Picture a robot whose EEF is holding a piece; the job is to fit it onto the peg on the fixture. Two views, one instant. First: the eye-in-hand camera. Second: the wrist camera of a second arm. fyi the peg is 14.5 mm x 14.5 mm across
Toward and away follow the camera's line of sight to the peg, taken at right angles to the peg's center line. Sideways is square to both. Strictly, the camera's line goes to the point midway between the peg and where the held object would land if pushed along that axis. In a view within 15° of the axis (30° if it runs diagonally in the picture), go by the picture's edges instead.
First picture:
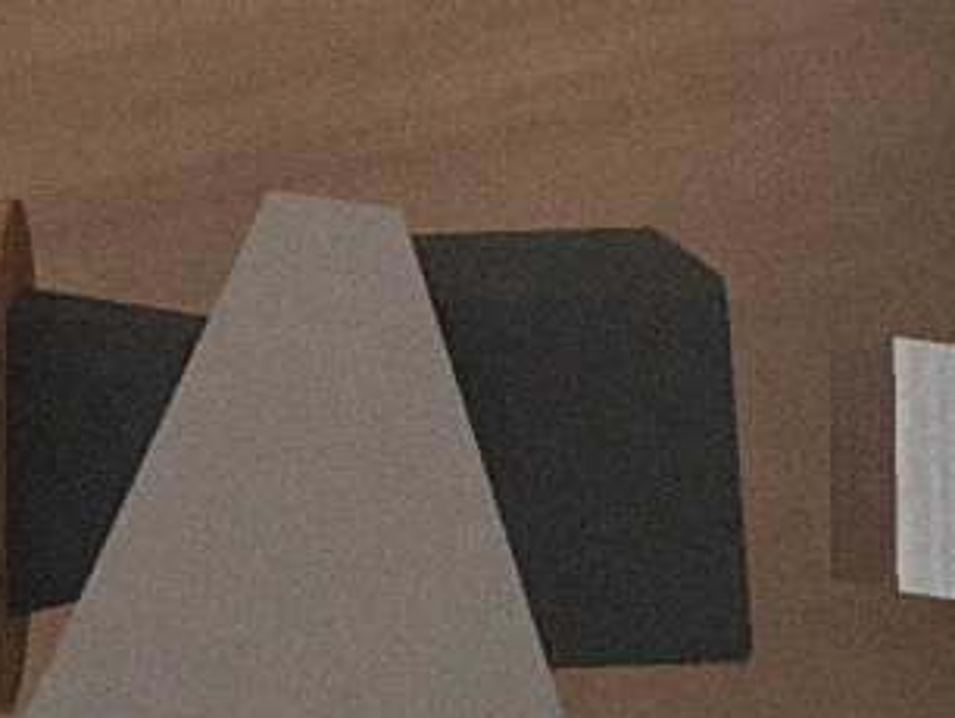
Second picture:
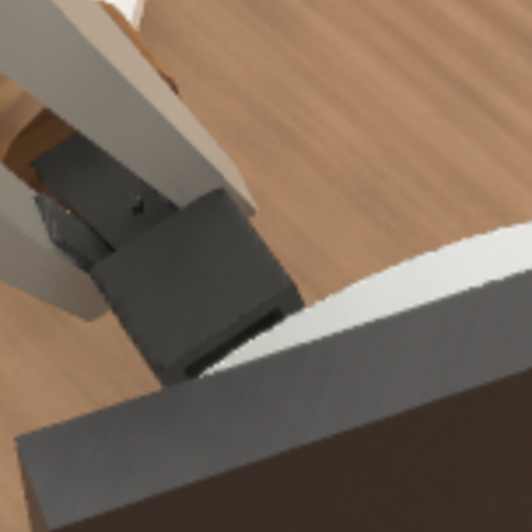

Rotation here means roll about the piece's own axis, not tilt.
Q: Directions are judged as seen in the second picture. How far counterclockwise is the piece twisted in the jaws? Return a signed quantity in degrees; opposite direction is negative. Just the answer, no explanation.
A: -14
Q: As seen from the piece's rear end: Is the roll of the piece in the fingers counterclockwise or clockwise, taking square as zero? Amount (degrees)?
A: Counterclockwise, 14°
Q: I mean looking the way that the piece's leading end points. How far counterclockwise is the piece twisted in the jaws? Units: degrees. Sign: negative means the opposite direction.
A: 14
